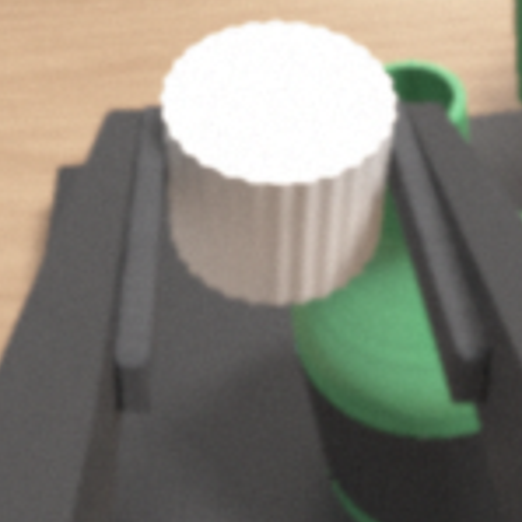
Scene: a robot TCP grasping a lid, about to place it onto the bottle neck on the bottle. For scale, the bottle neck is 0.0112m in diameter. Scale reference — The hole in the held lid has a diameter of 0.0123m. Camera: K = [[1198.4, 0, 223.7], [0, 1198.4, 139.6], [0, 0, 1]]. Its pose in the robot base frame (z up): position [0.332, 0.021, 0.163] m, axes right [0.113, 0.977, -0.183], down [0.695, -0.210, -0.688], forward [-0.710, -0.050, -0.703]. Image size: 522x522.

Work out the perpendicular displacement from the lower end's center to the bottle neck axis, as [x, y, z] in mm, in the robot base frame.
[-13.2, 14.5, 0.0]
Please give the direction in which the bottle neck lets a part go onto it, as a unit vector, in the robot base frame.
[0.00, 0.00, -1.00]
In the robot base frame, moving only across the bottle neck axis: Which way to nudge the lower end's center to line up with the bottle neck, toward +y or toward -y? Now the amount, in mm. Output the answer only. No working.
+y, 14.5 mm
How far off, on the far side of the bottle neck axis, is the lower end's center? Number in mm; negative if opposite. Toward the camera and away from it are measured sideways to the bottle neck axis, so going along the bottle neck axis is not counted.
-14.1
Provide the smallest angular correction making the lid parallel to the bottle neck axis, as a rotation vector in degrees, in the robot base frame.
[10, -1, 0]
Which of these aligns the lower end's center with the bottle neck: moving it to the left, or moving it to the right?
right
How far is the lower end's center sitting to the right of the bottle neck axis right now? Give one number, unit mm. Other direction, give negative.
-13.6
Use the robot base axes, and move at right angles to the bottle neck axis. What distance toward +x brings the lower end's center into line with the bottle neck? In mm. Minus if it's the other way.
-13.2
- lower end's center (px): (274, 221)
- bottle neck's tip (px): (406, 98)
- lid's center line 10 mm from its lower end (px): (277, 140)
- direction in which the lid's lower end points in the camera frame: [0.01, 0.70, 0.71]
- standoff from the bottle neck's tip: 1.7 mm
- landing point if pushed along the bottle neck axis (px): (277, 233)
